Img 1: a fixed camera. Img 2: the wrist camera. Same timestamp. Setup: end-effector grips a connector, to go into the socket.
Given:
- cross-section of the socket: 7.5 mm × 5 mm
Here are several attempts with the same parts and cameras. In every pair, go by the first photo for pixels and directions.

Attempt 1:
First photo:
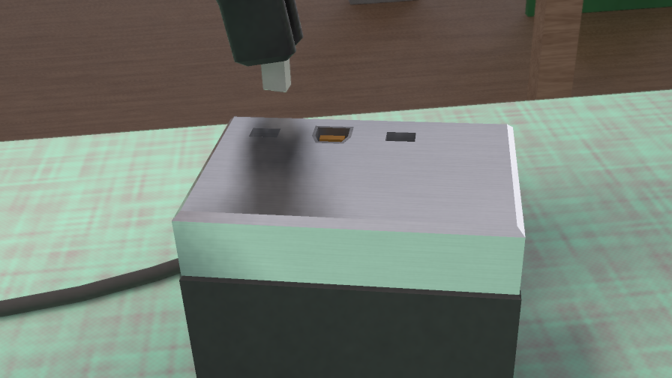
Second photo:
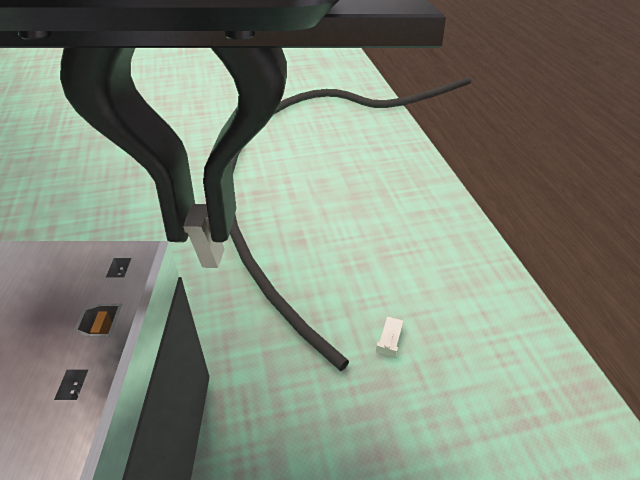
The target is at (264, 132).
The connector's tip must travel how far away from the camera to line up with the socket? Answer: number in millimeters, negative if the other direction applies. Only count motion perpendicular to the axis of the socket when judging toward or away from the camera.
-26
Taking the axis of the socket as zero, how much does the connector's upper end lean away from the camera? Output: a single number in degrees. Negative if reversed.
-7
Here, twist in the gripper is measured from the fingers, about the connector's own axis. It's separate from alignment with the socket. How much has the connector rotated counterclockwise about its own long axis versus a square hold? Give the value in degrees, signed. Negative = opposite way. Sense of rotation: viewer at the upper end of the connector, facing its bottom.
-7
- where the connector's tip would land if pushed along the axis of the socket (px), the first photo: (277, 91)
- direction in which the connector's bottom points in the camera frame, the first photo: [0.02, 0.79, 0.61]

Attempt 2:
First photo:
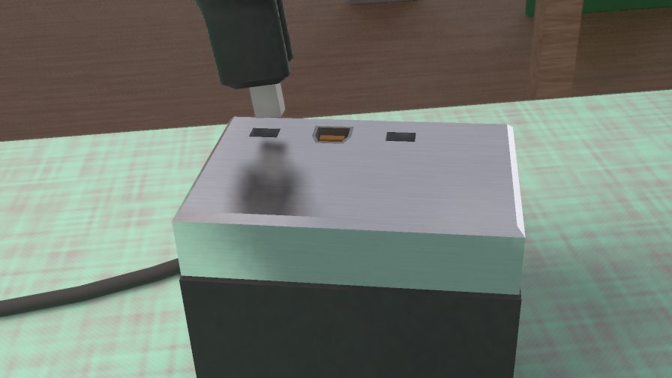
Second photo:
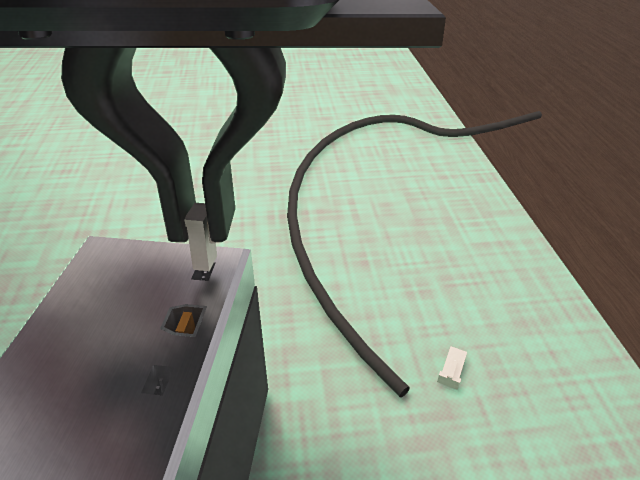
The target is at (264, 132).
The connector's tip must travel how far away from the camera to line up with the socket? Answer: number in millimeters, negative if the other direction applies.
-1
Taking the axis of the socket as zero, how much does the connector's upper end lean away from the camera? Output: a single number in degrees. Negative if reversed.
2
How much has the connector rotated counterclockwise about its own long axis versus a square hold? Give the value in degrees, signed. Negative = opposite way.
-8
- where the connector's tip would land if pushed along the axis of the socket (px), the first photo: (272, 129)
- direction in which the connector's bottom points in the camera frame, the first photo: [0.14, 0.86, 0.49]

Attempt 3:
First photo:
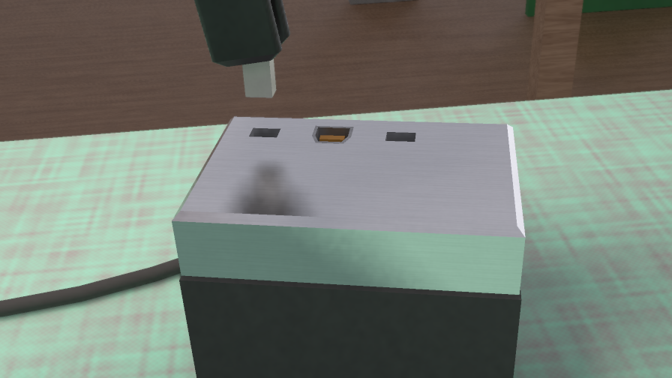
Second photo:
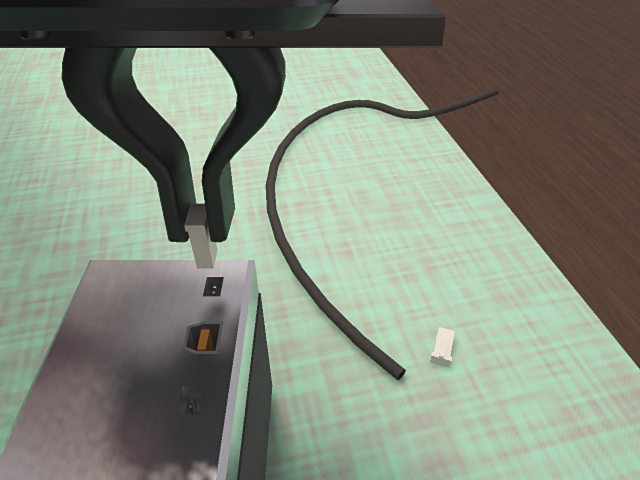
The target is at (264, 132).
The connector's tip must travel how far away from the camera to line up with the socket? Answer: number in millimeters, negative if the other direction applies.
0
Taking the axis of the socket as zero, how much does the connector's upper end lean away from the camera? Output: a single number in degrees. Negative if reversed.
0
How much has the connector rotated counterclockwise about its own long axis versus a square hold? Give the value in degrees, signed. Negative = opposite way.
0
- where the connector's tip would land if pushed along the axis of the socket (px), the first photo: (264, 132)
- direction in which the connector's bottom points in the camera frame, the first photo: [0.04, 0.86, 0.51]

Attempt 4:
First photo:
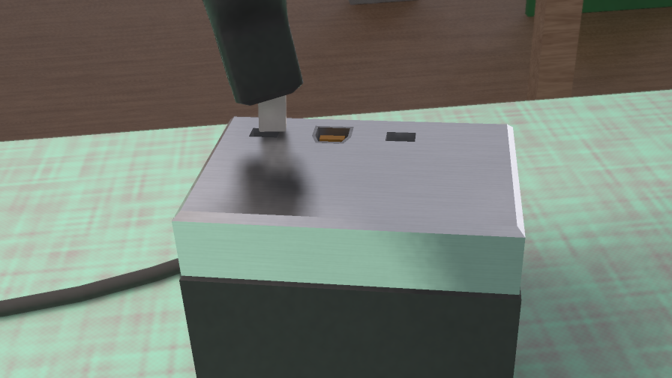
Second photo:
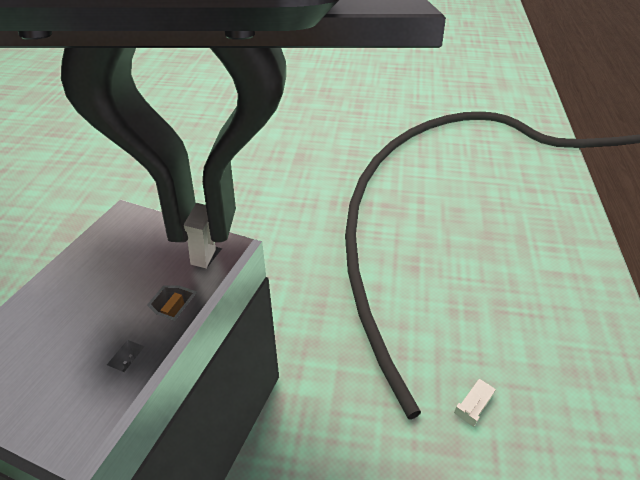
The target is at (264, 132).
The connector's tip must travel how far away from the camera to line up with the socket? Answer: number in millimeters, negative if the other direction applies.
0
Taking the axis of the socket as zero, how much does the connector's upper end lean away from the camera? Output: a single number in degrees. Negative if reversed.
7
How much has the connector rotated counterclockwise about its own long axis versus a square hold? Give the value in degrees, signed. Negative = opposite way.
-13
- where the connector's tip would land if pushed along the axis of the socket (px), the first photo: (273, 132)
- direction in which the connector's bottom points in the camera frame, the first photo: [-0.01, 0.92, 0.40]

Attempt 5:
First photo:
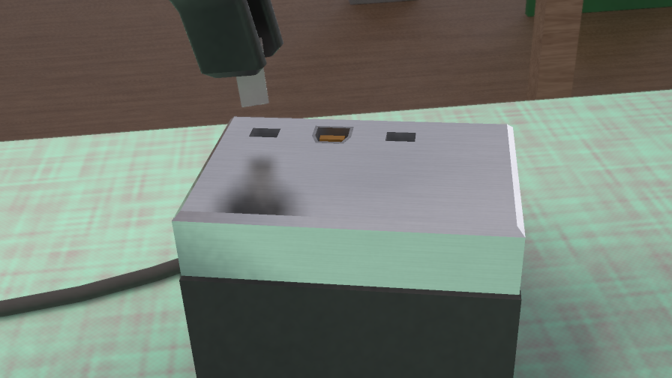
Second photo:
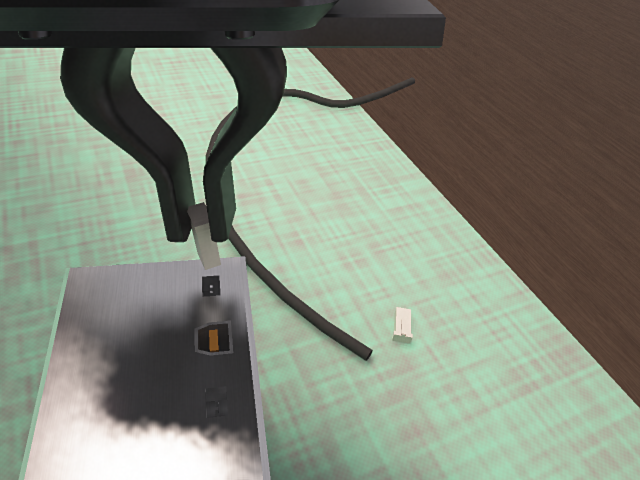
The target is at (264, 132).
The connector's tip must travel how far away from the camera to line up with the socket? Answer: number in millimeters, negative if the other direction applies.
-1
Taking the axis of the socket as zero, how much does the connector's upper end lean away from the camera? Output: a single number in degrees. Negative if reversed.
-5
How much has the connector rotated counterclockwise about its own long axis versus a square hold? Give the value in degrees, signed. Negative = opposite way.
27
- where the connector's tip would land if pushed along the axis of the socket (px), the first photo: (258, 132)
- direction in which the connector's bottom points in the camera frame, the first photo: [0.09, 0.80, 0.59]
